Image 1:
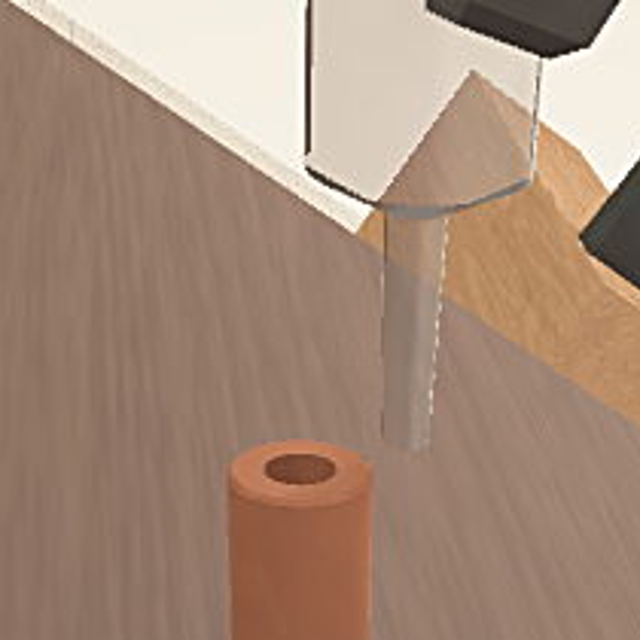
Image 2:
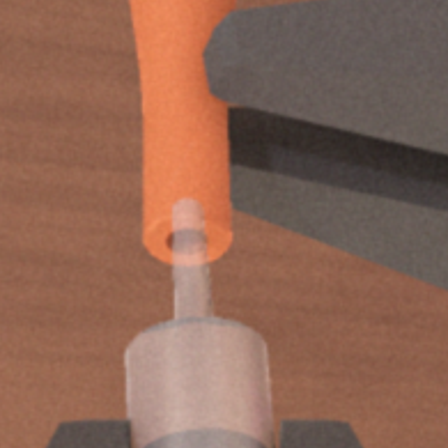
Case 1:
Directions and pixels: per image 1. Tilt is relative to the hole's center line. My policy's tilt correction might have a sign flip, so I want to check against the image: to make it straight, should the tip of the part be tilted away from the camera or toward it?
The tip should be tilted toward the camera.
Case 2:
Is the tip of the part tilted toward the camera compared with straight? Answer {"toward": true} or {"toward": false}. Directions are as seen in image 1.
{"toward": false}
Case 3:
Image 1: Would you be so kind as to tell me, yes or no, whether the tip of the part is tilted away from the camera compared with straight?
Yes
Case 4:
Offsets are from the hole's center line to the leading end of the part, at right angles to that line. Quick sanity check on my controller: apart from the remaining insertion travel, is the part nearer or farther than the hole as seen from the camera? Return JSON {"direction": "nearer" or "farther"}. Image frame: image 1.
{"direction": "farther"}
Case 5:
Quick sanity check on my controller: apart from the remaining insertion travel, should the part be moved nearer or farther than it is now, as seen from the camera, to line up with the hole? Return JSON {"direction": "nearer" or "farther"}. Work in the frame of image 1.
{"direction": "nearer"}
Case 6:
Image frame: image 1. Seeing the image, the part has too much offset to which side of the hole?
The right
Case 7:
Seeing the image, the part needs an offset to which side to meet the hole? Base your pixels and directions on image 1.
The left
